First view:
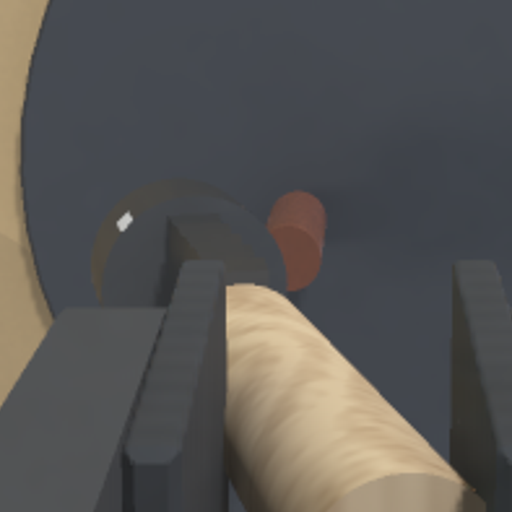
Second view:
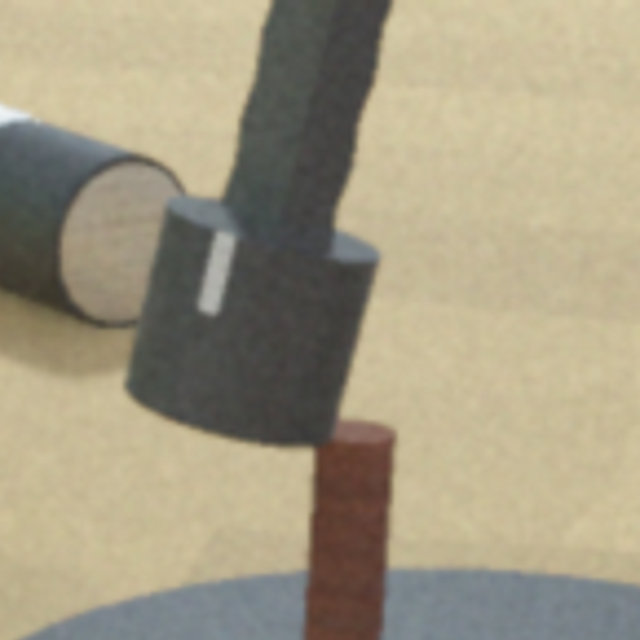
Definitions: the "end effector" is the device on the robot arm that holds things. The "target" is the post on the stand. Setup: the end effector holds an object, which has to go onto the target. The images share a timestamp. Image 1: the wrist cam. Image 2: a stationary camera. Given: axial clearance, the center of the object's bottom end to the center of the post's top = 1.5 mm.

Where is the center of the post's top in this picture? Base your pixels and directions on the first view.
(288, 258)
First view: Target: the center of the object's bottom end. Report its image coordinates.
(177, 263)
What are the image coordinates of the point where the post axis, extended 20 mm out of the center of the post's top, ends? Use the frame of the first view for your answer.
(277, 299)
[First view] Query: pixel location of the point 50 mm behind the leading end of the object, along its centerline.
(276, 399)
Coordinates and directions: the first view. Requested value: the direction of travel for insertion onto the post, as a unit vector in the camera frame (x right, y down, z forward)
[0.01, -0.14, 0.99]
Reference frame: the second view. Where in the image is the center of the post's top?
(355, 430)
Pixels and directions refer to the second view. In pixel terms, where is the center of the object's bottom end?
(227, 415)
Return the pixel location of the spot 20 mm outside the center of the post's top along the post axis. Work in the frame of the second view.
(376, 120)
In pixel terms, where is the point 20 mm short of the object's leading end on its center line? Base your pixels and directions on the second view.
(304, 105)
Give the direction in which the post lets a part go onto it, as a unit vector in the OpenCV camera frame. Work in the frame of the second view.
[-0.04, 0.88, 0.47]
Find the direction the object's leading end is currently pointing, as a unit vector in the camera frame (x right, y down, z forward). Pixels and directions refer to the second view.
[-0.23, 0.88, 0.41]
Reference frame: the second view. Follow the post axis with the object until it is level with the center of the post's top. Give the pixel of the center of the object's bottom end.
(226, 437)
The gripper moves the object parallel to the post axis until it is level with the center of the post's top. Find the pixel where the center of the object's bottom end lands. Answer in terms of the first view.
(179, 260)
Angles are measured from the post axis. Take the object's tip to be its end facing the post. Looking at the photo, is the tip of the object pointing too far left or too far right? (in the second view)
It's pointing too far left.
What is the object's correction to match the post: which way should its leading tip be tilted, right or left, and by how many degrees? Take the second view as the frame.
Right, 11 degrees
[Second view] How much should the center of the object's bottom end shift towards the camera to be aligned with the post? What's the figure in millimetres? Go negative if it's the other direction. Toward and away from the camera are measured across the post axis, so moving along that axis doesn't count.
-3.1
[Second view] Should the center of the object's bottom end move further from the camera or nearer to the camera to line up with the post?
further
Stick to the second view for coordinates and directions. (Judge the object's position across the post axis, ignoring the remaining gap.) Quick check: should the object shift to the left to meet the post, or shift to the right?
It should shift to the right.
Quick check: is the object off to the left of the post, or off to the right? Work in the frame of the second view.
It's off to the left.
